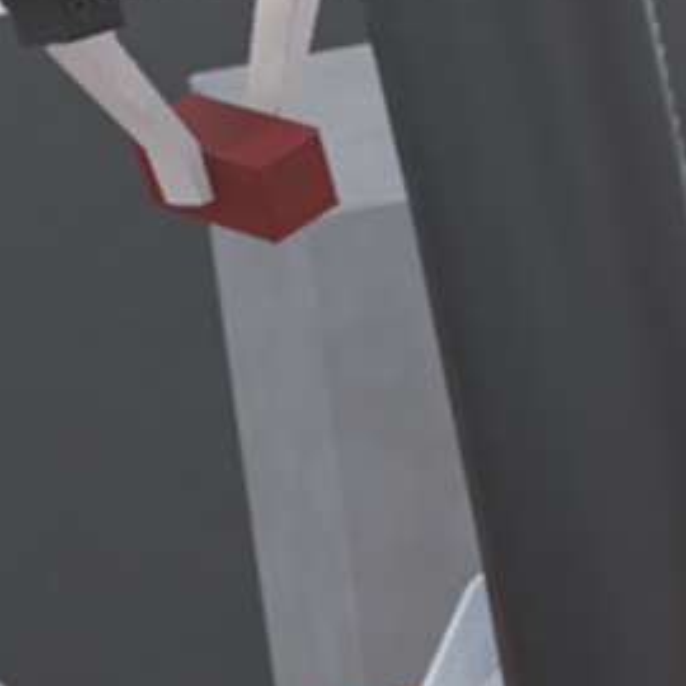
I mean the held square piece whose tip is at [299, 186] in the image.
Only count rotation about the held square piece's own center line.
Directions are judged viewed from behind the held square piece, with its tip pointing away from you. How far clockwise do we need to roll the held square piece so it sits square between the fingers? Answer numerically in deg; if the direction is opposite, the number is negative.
-10.0
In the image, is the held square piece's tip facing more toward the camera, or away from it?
Toward
